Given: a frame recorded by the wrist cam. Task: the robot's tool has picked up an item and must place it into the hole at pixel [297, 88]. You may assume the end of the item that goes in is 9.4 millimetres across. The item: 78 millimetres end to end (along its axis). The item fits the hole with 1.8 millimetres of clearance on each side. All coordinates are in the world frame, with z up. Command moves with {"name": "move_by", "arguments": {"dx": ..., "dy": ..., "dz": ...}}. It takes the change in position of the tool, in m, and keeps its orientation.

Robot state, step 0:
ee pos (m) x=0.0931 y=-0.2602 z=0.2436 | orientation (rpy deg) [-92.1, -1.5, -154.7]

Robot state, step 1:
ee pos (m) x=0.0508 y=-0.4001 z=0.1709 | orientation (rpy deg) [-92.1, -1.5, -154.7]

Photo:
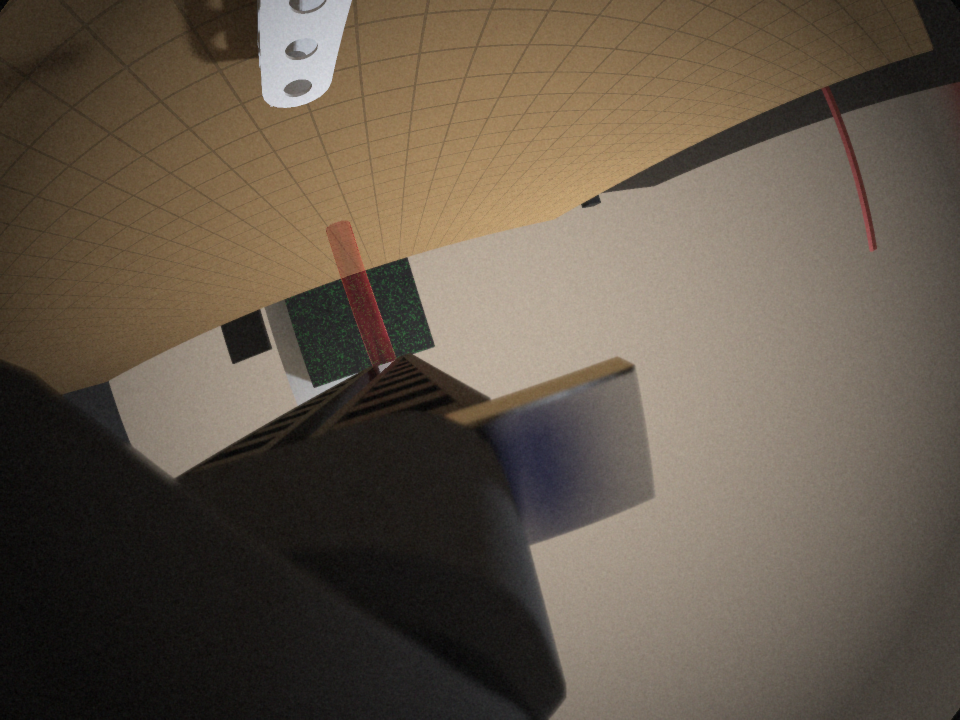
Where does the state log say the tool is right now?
x=0.0508 y=-0.4001 z=0.1709
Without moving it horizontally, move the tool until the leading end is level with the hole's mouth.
{"name": "move_by", "arguments": {"dx": 0.0000, "dy": 0.0000, "dz": -0.0742}}
